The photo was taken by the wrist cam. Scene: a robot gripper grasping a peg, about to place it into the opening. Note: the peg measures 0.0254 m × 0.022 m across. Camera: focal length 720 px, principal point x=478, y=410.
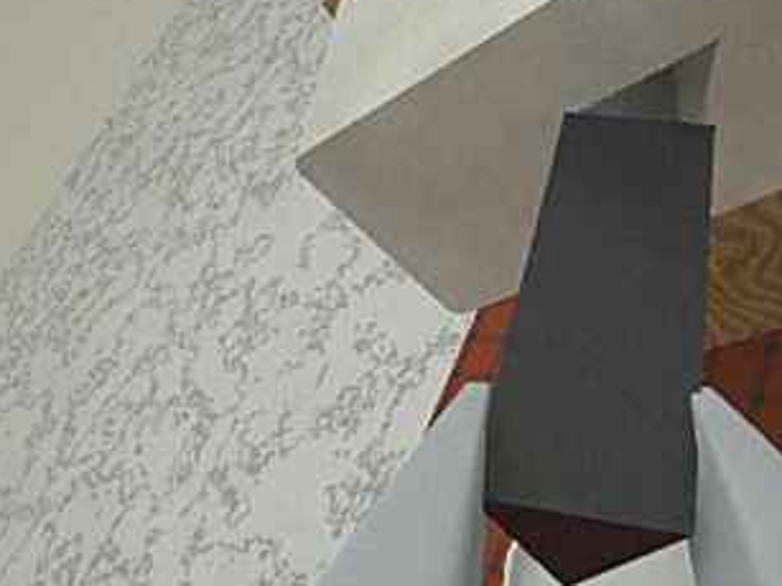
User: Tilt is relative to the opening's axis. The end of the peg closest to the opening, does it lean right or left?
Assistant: It leans right.
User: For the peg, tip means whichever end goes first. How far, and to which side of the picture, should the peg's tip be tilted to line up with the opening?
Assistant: 8° to the left
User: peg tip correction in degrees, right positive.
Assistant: -8
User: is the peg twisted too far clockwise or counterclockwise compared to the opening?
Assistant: clockwise
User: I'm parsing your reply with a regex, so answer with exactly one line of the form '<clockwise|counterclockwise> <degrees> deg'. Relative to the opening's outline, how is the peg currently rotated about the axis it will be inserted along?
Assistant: clockwise 32 deg
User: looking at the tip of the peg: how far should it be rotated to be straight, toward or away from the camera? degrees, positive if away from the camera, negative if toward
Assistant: -6°
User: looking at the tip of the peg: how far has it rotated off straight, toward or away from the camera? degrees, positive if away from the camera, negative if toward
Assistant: +6°
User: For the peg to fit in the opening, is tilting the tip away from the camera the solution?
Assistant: No
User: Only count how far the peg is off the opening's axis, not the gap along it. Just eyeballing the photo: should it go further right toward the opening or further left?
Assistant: It should go further right.
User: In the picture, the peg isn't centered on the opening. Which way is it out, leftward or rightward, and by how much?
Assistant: Leftward, 4.5 mm
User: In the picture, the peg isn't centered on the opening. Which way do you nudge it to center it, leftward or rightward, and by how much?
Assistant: Rightward, 4.5 mm
